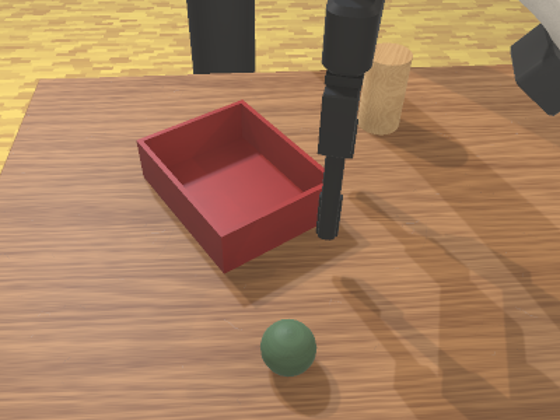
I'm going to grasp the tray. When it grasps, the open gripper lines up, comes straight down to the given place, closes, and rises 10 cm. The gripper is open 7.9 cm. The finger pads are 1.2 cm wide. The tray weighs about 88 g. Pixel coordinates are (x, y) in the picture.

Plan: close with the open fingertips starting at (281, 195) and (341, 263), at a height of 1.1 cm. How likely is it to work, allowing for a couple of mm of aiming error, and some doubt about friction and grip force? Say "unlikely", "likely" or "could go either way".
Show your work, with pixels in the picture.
Way in: clear.
The fingers overlap it by 2.7 cm from their tips.
Width at the pads: 0.4 cm
Once gripped, the pads press on it head-on.
Weight: about 88 g
Center of mass: (234, 183), 6.5 cm horizontally from the middle of where it's gripped
The pads can hold that.
Answer: likely
